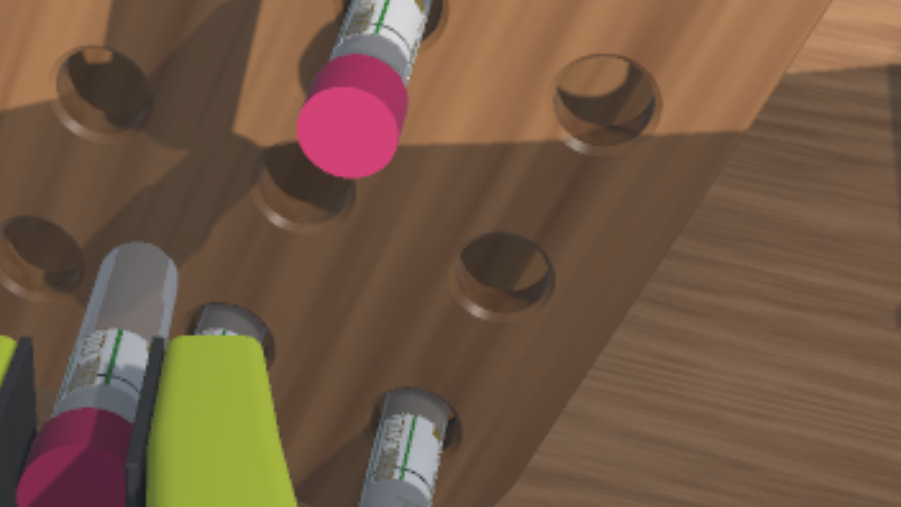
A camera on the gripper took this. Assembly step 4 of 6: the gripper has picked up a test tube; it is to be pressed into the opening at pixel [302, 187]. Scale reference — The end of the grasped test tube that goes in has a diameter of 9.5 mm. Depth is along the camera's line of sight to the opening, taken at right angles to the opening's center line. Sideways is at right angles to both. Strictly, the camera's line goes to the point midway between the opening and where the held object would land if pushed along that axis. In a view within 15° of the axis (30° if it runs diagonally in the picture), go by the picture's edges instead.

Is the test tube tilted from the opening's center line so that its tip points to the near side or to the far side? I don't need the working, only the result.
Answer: Far side
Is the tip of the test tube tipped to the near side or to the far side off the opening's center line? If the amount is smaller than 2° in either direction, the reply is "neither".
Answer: Far side
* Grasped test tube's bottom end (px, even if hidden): (139, 277)
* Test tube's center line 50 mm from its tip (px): (92, 457)
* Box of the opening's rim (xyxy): [256, 146, 349, 227]
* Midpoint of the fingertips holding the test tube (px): (97, 447)
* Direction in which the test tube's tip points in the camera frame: [0.00, -0.35, 0.94]
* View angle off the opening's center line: 32°
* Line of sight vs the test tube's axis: 20°
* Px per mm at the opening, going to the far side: 6.3
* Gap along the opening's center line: 33.2 mm
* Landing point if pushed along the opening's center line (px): (203, 142)
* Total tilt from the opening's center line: 17°
